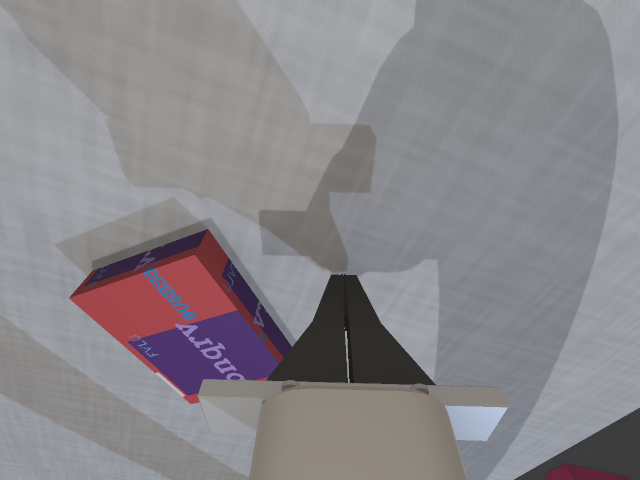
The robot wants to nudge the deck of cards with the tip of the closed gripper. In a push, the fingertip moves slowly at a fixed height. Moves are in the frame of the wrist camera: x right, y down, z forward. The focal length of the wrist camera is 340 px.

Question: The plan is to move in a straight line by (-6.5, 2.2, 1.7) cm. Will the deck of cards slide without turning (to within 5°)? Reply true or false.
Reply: true

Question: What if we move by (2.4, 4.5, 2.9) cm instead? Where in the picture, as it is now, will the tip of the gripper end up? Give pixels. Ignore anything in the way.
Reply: (385, 361)

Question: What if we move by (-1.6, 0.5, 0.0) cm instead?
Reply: (306, 293)

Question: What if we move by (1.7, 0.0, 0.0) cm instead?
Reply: (382, 280)
